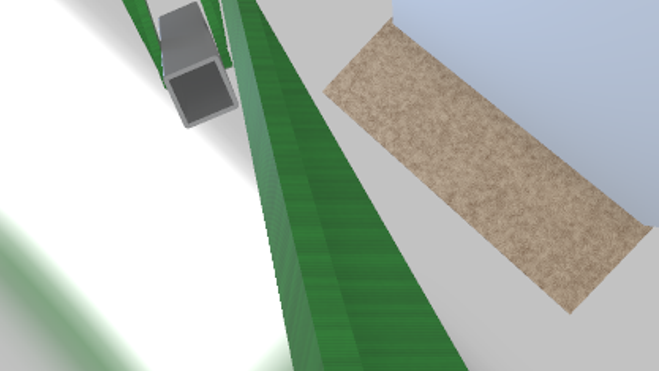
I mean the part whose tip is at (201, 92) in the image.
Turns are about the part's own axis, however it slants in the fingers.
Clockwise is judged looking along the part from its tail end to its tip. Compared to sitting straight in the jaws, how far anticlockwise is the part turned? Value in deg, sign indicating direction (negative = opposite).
-4
